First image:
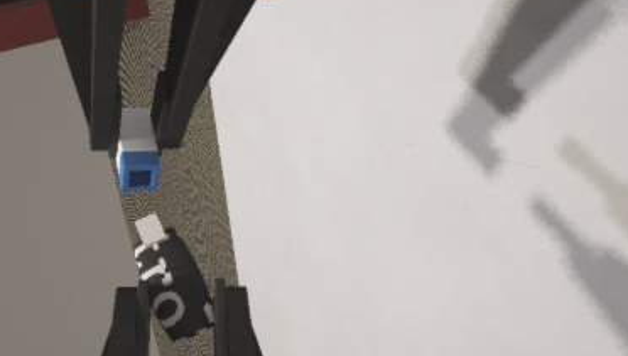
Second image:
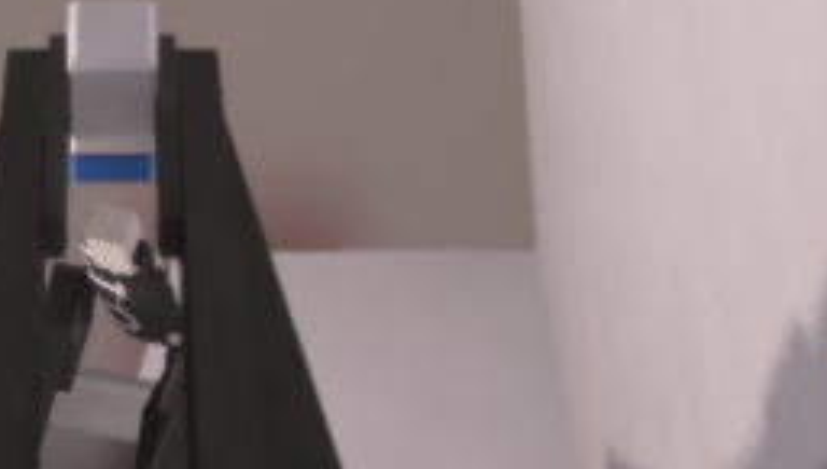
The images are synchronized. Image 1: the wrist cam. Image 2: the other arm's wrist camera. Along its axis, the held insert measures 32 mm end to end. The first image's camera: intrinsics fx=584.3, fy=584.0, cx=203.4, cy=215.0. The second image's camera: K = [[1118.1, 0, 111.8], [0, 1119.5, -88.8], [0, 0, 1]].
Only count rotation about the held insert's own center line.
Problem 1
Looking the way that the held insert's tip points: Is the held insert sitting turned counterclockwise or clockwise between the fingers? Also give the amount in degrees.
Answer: counterclockwise, 13°
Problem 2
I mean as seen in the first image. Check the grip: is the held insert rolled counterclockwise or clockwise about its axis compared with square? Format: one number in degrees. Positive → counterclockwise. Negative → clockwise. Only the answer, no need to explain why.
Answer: 13
